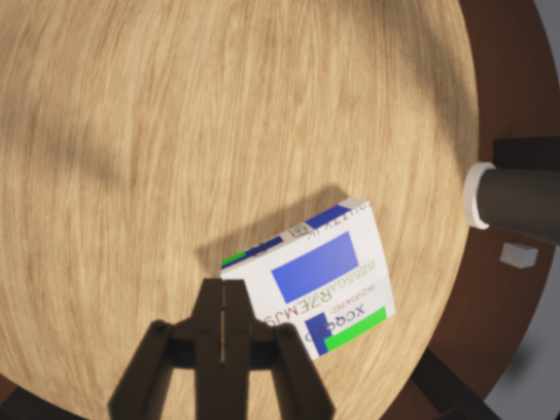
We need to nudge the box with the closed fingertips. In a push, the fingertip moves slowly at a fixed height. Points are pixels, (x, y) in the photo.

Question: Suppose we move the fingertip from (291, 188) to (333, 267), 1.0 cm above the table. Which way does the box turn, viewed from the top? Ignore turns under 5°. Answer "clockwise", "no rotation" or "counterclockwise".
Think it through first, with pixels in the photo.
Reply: In the photo, it goes mostly down.
The center of mass is at (317, 293). Projected to the push's height, it's at (315, 289).
The push's line passes right of the center of mass.
Pushing down, right of the center of mass, turns it clockwise.
Answer: clockwise
